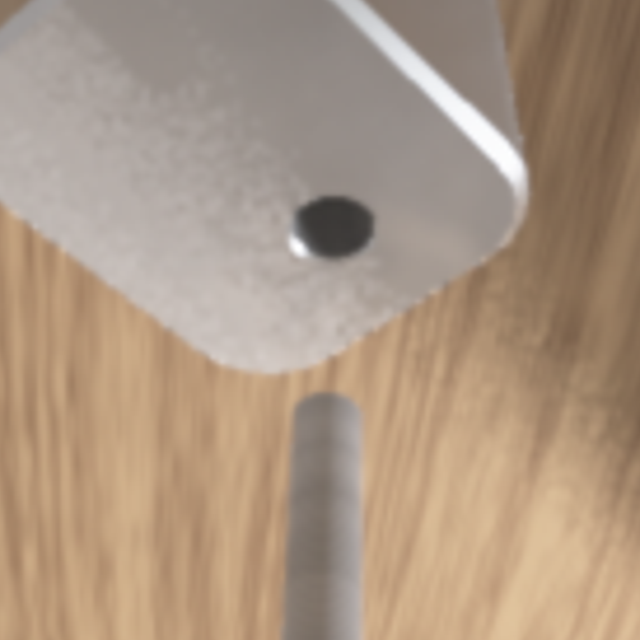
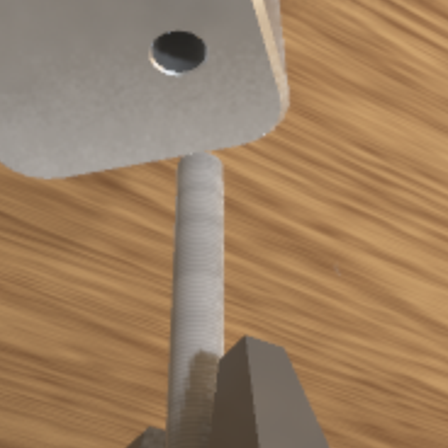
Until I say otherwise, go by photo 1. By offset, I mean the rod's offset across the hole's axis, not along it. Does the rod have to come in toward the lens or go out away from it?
in
